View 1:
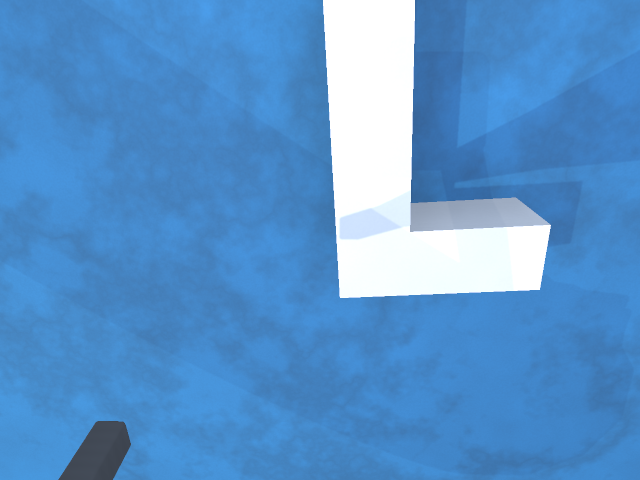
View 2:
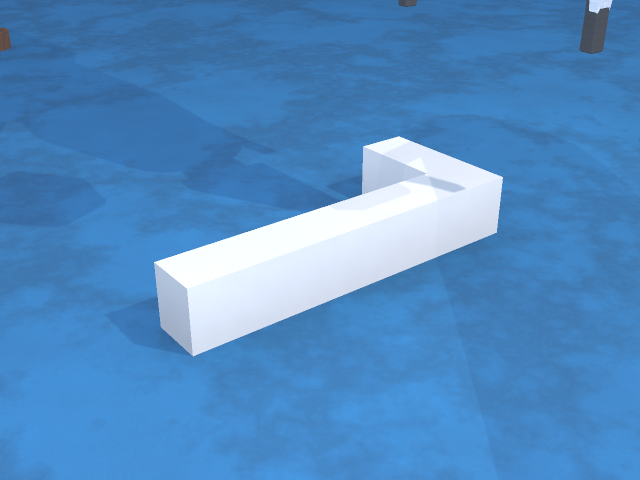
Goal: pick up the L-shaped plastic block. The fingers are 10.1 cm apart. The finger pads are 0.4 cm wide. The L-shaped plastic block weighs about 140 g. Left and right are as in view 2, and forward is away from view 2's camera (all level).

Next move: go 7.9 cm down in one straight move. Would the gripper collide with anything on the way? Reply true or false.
true
